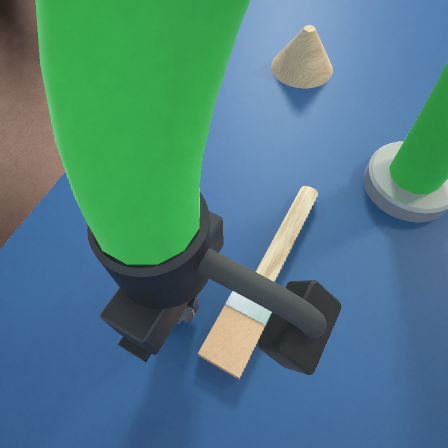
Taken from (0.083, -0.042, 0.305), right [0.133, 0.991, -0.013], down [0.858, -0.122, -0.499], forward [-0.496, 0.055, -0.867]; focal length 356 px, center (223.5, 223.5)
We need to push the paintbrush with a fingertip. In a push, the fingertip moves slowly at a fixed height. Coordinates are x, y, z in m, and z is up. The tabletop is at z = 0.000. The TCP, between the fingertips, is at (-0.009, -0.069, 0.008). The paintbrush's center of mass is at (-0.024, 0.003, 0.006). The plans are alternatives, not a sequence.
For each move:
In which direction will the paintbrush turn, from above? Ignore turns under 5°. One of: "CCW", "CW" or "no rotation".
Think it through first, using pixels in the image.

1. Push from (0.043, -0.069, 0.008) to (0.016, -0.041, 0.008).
Center of mass: (262, 282)
Path: (187, 374) to (219, 334)
Looking along the push, its line passes 0.001 m left of the center of mass.
That leaves almost no lever to turn it.
Answer: no rotation

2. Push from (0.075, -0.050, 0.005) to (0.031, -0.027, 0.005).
Center of mass: (262, 282)
Path: (218, 418) to (239, 351)
Looking along the push, its line passes 0.001 m left of the center of mass.
That leaves almost no lever to turn it.
Answer: no rotation
